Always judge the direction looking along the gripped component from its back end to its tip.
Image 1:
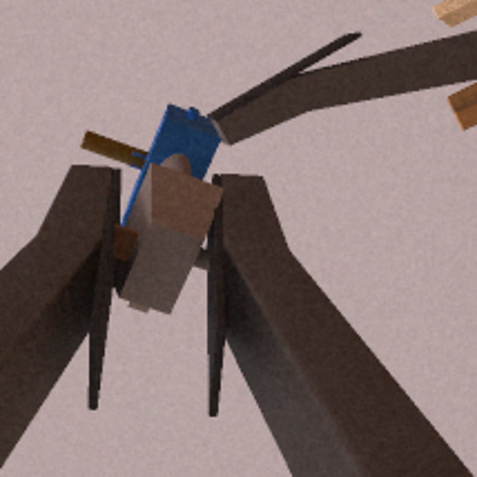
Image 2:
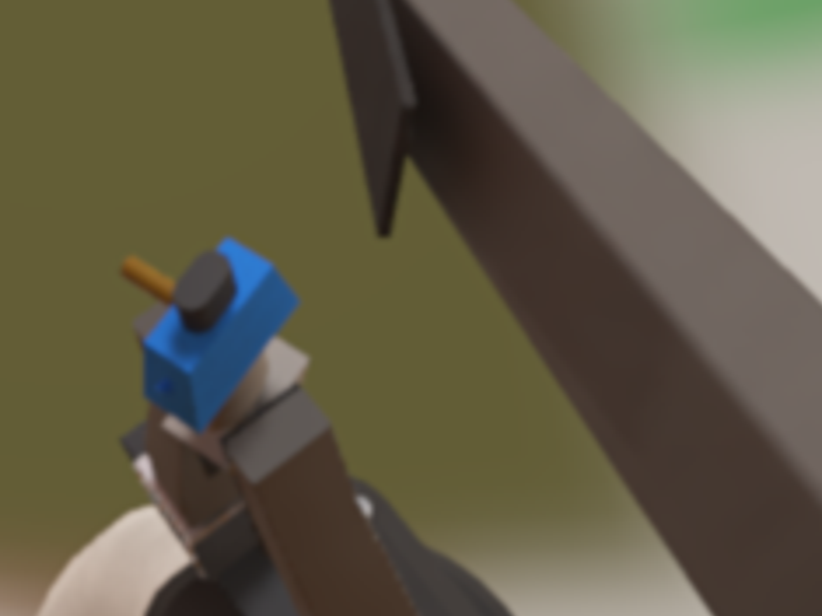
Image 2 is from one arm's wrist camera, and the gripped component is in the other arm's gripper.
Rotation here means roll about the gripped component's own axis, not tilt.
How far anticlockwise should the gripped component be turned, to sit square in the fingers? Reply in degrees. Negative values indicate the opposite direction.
+18

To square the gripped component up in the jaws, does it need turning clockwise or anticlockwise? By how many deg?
Anticlockwise, 18 deg
